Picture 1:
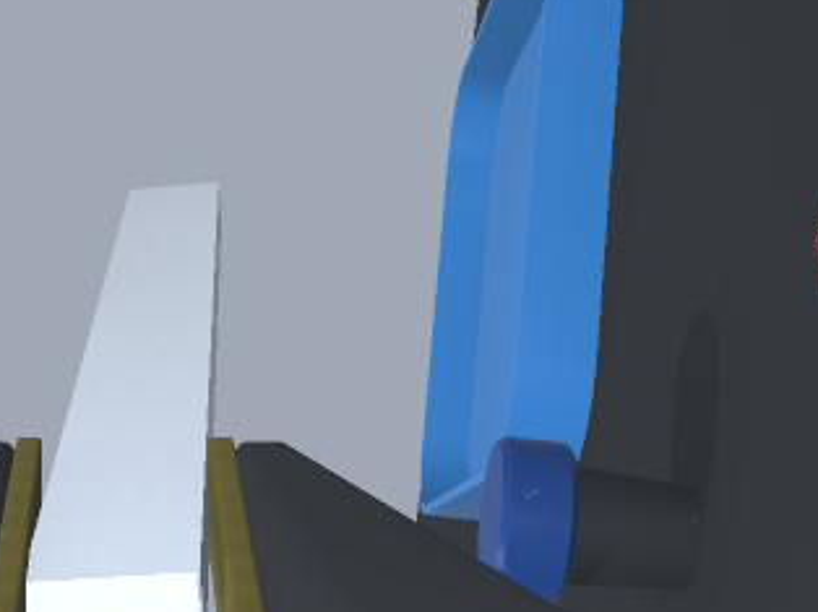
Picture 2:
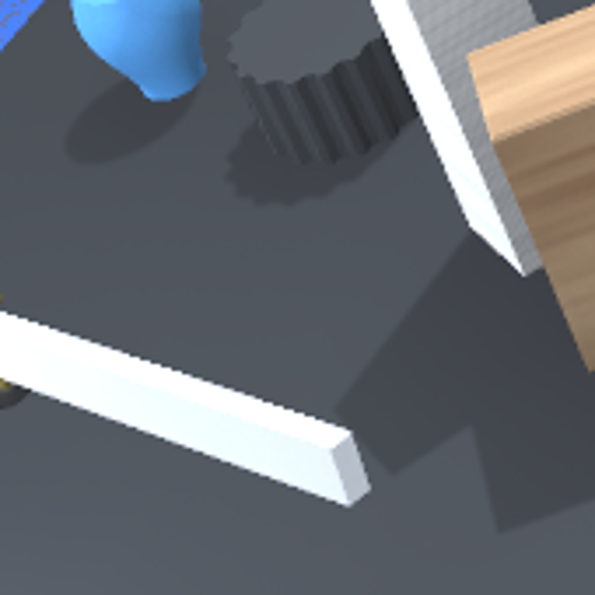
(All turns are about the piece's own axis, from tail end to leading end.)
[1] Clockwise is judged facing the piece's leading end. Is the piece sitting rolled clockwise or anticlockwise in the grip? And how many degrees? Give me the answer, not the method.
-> clockwise, 6°
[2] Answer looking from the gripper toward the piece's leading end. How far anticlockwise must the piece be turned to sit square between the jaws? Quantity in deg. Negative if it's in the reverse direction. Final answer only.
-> -6
